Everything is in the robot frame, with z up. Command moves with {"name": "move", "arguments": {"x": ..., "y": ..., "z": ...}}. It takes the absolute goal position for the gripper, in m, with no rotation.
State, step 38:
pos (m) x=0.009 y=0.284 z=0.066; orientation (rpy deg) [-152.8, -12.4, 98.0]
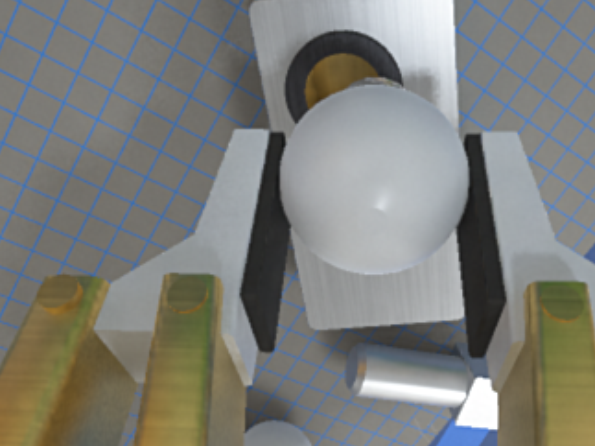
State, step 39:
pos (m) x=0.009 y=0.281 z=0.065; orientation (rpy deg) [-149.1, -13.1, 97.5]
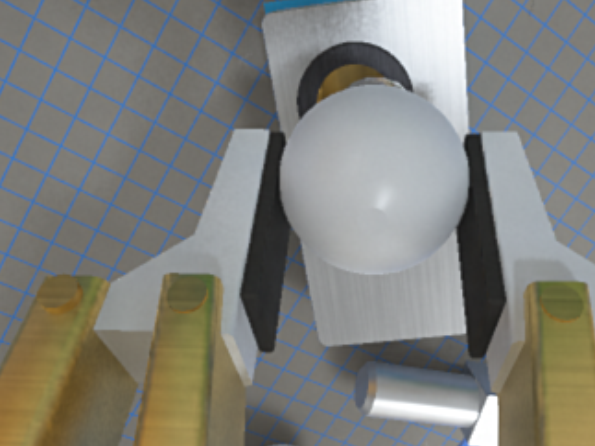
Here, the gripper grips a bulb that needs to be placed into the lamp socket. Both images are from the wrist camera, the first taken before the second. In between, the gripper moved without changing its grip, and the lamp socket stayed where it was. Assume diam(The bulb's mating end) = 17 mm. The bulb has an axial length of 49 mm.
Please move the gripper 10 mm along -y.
{"name": "move", "arguments": {"x": 0.009, "y": 0.271, "z": 0.065}}
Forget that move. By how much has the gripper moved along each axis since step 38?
x=0.000 y=-0.003 z=-0.001
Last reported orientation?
[-149.1, -13.1, 97.5]
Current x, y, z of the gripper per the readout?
x=0.009 y=0.281 z=0.065
